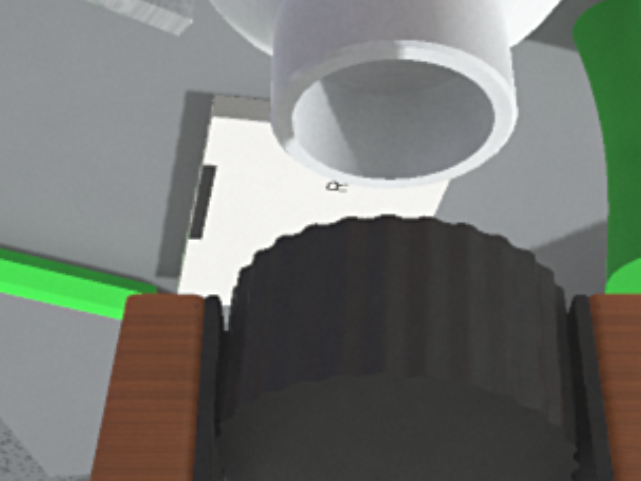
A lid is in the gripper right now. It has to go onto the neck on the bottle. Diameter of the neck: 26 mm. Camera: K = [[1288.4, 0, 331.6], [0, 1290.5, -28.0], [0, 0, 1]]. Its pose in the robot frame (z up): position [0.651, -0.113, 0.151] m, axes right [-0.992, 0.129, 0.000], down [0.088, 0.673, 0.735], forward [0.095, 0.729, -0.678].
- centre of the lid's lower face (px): (397, 309)
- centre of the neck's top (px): (393, 122)
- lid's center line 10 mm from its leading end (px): (395, 411)
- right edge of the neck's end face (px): (512, 118)
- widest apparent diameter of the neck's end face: 237 px
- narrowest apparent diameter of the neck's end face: 141 px
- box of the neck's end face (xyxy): [275, 47, 512, 188]
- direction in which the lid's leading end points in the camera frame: [0.06, -0.71, 0.71]
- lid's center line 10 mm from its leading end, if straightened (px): (401, 413)
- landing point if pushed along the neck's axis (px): (390, 121)

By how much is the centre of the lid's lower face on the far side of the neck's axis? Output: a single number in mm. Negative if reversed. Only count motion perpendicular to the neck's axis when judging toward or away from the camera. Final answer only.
-0.3

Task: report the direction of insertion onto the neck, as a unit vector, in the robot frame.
[0.00, 0.00, -1.00]

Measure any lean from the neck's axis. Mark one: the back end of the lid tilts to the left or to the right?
left

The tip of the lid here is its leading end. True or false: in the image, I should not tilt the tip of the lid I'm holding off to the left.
False

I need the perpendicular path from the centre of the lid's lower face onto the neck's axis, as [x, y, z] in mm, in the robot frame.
[-0.2, 0.3, 0.0]

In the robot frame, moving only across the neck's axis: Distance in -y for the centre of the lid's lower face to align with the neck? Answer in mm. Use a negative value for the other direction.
-0.3

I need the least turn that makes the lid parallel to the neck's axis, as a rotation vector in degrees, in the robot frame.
[-3, -3, 0]

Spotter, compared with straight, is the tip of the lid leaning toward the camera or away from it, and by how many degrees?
Away from the camera, 2°
